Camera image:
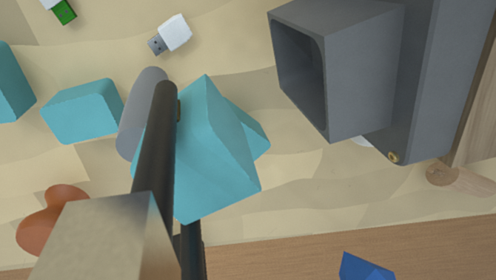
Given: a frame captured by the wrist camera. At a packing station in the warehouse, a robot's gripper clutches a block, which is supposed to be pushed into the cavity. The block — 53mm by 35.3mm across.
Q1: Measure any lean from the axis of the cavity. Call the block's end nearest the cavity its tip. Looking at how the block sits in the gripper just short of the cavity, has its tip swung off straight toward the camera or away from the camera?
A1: Its tip has swung 9° toward the camera.
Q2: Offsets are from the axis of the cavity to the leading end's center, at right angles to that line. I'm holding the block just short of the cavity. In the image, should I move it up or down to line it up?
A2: up
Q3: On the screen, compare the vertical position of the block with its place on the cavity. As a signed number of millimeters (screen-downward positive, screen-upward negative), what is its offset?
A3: +12.5 mm
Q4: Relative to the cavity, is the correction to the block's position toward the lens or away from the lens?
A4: Away from the lens
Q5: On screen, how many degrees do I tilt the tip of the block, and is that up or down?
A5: 12°, down
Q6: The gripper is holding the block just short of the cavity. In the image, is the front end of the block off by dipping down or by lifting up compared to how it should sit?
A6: up
